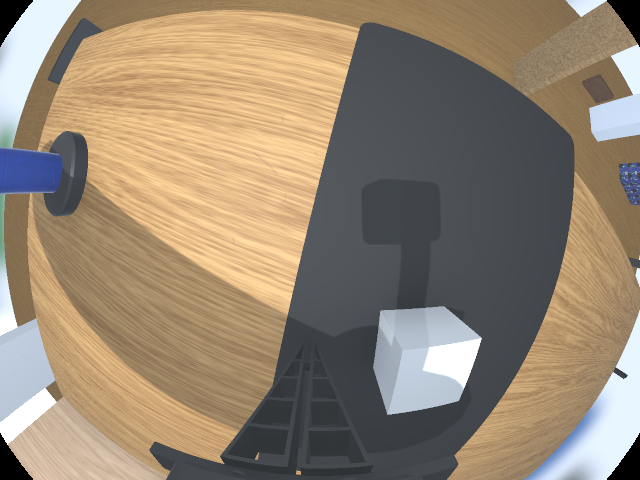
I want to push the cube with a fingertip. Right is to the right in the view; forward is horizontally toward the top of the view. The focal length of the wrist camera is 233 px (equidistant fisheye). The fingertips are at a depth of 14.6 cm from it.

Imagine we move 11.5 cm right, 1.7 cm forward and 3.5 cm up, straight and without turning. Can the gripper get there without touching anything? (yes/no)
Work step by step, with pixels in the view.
Path of the gripper's tip: (309, 346) to (493, 335)
Height above the table: 0.6 cm to 4.1 cm
After 3.9 cm, a finger hits the cube at (395, 386).
Answer: no
